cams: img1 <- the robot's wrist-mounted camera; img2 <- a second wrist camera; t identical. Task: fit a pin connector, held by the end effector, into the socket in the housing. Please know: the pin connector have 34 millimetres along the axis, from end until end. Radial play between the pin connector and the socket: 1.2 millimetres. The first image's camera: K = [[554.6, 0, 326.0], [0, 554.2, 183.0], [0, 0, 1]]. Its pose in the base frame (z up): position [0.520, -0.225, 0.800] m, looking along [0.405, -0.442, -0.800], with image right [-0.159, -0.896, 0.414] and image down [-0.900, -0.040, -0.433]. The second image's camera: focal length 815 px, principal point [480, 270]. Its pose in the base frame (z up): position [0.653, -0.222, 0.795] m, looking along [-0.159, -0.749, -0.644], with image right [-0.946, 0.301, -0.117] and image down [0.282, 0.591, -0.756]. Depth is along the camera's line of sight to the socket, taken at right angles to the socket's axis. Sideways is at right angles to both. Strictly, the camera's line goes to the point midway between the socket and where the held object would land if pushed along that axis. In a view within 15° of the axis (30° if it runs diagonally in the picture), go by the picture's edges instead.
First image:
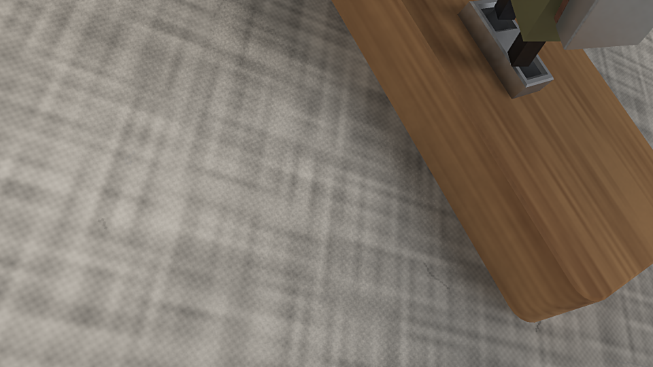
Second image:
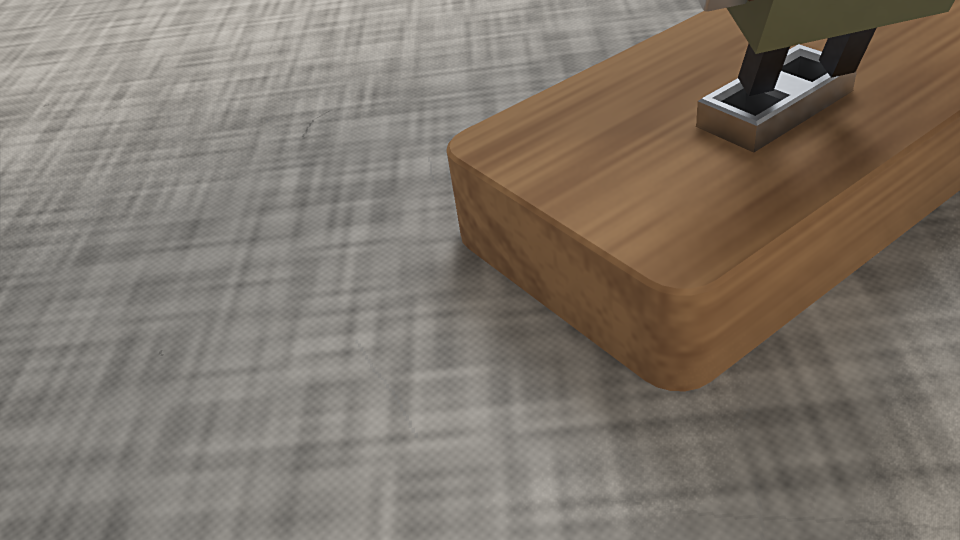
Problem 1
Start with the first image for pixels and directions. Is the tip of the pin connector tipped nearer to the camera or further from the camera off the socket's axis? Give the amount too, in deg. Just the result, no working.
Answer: Further, 14°
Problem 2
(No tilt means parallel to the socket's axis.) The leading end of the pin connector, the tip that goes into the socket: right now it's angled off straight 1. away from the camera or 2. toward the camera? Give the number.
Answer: 1
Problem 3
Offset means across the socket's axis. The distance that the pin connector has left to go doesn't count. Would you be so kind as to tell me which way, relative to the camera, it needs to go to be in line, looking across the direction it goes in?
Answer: Away from the camera
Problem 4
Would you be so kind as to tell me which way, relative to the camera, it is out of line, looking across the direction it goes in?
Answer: Toward the camera
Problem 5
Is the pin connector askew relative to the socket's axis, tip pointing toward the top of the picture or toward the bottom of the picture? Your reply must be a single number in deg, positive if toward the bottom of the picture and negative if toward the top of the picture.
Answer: 12
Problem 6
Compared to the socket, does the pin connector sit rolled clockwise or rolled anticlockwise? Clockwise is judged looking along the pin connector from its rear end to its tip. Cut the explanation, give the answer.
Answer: Clockwise
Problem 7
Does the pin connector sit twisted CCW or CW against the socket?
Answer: It sits twisted 24° CW.
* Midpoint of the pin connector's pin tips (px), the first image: [510, 35]
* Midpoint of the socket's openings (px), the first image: [512, 39]
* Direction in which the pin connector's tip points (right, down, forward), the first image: [-0.12, 0.44, 0.89]
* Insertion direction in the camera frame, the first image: [-0.41, 0.43, 0.80]
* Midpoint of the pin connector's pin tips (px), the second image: [796, 75]
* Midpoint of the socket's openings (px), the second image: [779, 80]
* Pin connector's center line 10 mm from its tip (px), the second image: [819, 16]
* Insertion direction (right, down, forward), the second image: [0.12, 0.76, 0.64]
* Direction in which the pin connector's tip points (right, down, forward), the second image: [0.03, 0.53, 0.85]
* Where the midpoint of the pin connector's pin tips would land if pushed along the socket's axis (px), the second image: [794, 86]
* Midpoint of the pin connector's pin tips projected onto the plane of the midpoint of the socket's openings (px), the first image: [505, 40]
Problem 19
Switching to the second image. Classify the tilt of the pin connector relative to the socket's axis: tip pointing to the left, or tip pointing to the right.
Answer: Left
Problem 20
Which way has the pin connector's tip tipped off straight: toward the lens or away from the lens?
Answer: Away from the lens, by 15°.
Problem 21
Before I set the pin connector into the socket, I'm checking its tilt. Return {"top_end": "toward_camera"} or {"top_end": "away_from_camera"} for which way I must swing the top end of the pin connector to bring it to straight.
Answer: {"top_end": "away_from_camera"}
